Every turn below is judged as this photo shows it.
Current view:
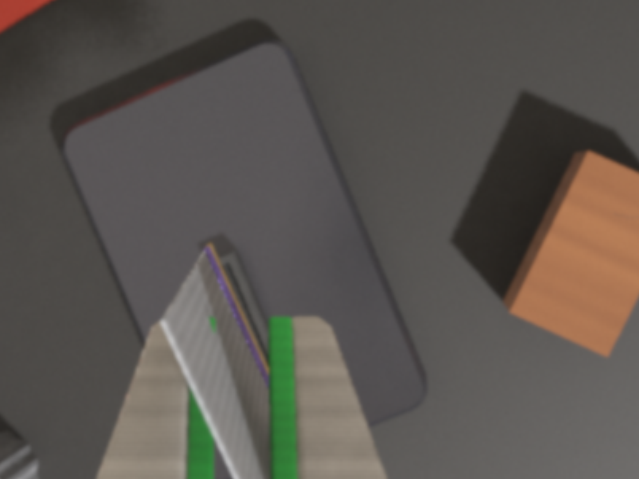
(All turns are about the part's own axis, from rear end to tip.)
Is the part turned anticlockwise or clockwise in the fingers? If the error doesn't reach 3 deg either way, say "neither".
Anticlockwise
